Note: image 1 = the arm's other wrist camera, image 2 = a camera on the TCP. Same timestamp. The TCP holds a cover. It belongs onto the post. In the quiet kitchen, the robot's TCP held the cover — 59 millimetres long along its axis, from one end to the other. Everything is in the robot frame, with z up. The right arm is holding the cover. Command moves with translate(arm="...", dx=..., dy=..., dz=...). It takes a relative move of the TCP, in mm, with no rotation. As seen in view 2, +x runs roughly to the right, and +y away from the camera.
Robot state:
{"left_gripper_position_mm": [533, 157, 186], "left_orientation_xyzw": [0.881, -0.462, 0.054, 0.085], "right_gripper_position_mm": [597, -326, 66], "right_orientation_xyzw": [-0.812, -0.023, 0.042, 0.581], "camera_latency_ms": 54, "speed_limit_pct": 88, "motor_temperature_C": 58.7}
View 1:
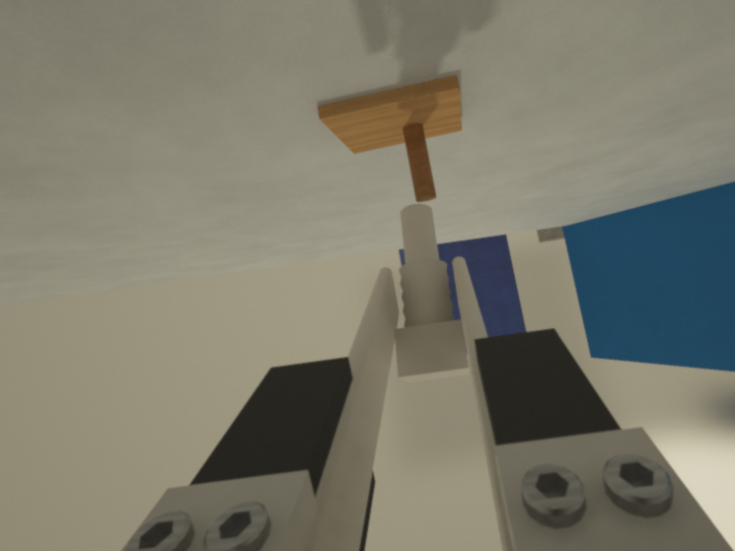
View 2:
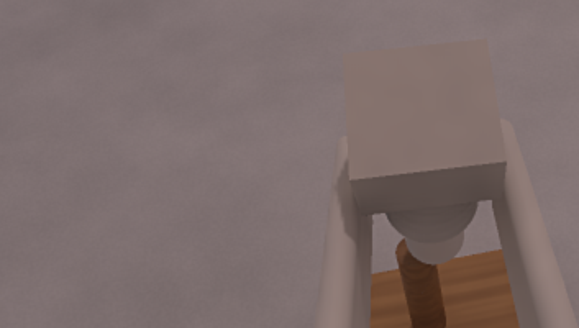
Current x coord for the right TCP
597

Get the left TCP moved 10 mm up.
translate(arm="left", dx=0, dy=0, dz=10)
